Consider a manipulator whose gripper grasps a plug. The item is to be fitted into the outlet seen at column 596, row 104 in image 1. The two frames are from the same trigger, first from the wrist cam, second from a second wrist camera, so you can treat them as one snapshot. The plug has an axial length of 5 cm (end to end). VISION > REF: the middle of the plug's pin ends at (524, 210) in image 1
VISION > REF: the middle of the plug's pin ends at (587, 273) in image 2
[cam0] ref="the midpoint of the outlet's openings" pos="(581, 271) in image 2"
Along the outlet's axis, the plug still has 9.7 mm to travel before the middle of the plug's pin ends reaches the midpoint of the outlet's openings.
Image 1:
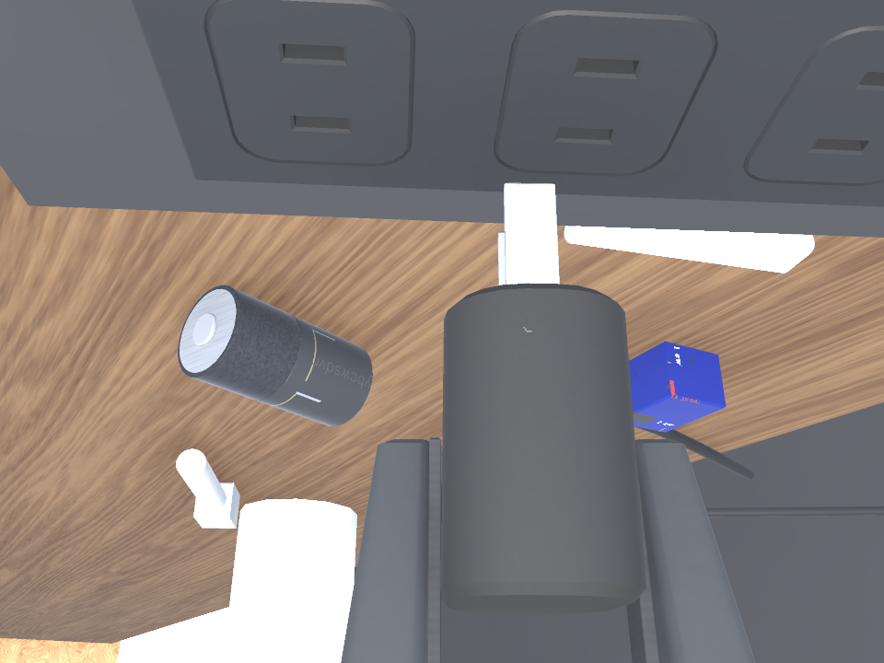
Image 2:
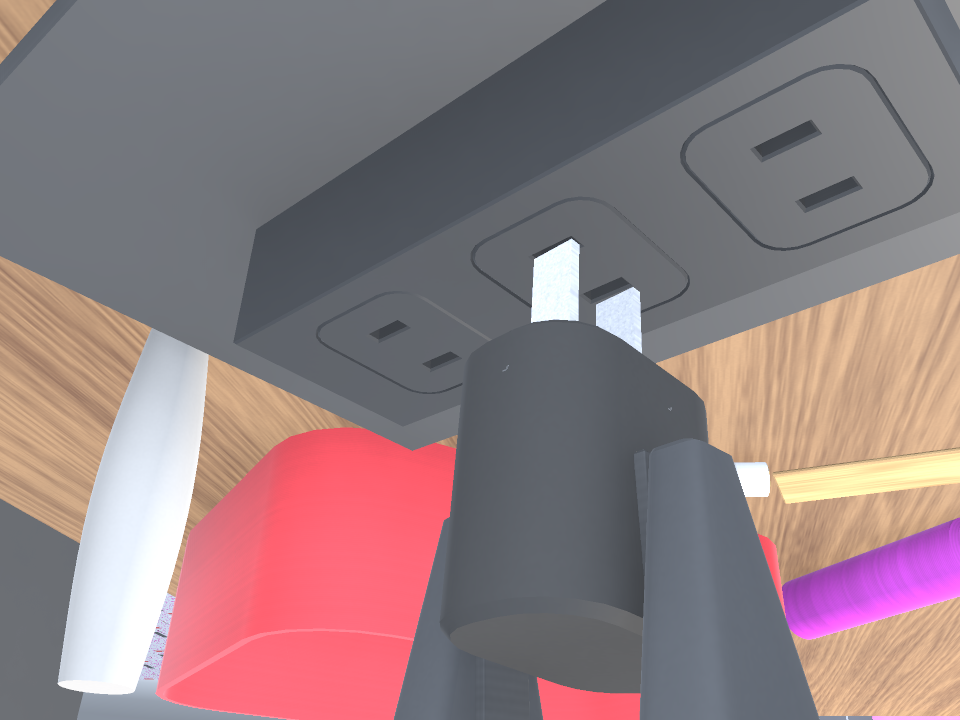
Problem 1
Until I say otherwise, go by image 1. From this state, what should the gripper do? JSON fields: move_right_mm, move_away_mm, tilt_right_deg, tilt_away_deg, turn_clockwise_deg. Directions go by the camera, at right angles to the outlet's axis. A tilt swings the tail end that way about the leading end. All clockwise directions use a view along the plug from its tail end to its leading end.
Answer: {"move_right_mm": 10.1, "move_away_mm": -8.1, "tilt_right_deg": 1, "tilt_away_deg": -3, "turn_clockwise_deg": 3}
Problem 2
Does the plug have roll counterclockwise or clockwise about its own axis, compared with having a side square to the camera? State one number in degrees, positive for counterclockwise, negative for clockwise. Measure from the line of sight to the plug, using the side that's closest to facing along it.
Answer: -6
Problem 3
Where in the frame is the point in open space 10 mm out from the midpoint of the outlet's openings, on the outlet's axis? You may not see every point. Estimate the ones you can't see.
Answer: (602, 168)
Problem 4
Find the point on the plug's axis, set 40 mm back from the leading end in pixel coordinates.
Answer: (533, 515)
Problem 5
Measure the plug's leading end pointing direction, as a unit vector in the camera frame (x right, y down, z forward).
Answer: [0.01, -0.93, 0.38]
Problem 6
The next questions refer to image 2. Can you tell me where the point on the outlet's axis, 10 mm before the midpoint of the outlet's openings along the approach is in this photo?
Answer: (583, 328)
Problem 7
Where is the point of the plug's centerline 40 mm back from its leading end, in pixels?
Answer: (585, 565)
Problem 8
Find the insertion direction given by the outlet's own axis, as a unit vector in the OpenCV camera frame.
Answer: [0.03, -0.86, 0.51]
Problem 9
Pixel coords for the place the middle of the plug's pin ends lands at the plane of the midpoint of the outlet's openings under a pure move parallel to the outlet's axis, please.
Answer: (586, 216)
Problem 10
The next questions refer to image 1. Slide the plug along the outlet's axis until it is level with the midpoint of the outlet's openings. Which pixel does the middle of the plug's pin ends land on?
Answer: (522, 150)
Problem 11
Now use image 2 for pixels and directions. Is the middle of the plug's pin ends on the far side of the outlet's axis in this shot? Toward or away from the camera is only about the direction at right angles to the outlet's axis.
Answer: no
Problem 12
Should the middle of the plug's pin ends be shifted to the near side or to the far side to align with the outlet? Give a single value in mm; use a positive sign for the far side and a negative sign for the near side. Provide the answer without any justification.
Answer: 13
